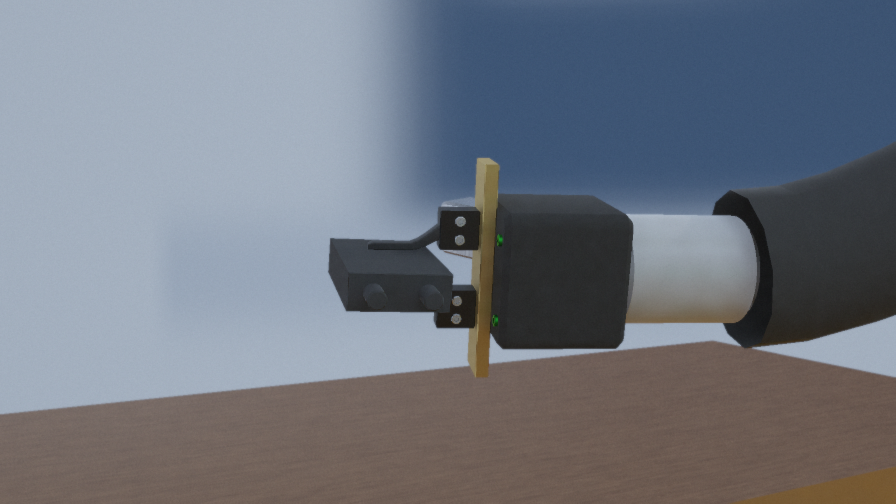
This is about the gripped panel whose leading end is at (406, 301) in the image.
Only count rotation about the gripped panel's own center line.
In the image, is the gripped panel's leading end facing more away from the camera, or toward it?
Toward
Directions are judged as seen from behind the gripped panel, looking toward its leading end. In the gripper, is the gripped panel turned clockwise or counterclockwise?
Counterclockwise
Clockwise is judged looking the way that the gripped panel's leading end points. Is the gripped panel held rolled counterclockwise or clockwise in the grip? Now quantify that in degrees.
Counterclockwise, 2.6°
